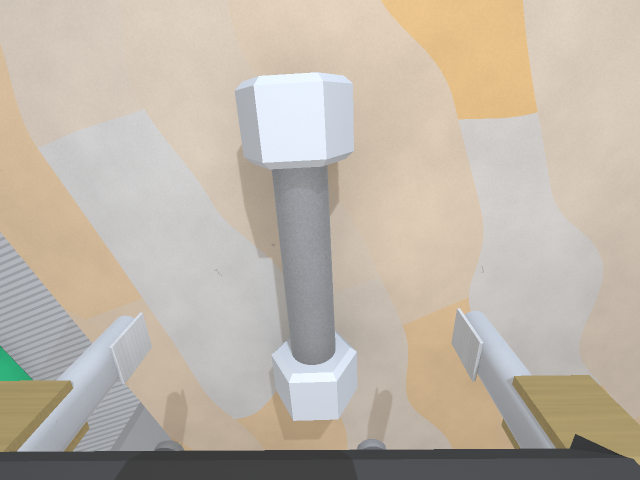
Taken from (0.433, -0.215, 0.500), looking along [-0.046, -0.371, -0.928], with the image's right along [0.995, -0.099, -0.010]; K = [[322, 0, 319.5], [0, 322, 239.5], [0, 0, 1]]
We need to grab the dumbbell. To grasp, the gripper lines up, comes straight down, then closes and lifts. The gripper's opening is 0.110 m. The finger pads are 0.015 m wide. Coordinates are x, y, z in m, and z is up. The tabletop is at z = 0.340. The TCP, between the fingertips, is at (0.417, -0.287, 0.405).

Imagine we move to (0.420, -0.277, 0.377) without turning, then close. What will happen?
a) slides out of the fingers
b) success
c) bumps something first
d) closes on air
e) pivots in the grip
d

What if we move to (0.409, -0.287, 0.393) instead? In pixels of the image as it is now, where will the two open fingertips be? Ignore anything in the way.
(142, 312) and (421, 309)

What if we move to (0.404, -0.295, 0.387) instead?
(144, 321) and (403, 317)
